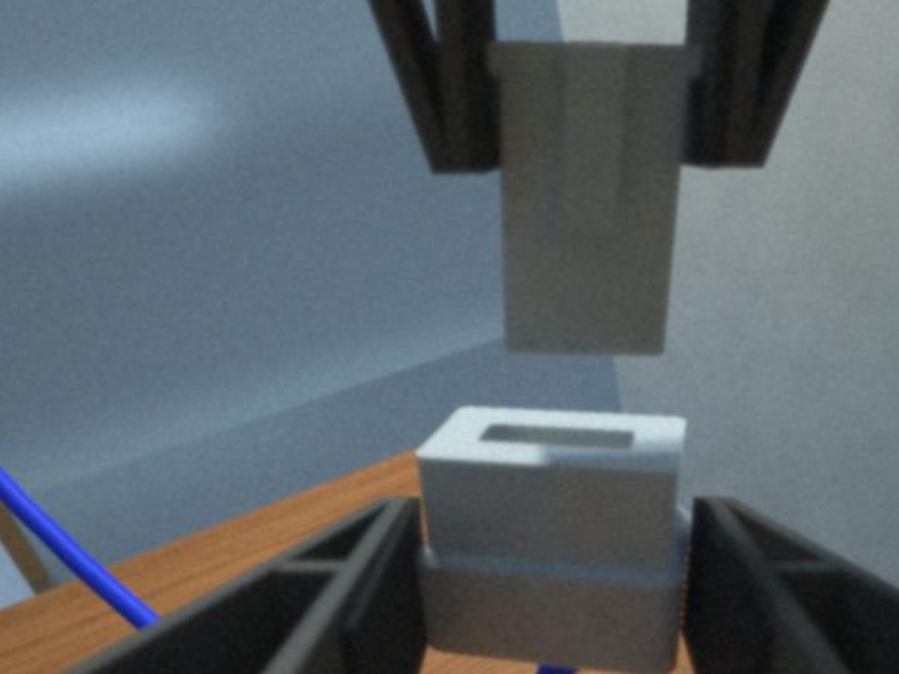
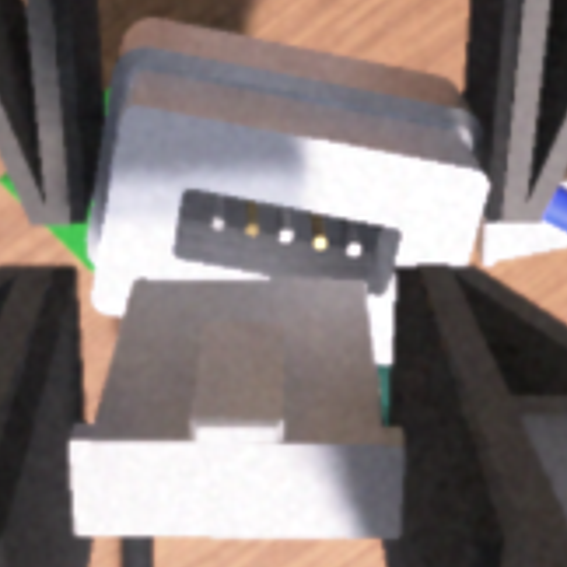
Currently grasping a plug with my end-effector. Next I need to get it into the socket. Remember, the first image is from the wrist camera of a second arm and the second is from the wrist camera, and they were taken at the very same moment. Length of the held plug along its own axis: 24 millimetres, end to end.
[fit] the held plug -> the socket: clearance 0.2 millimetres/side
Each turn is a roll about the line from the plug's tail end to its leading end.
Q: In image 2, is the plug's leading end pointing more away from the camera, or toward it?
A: Away
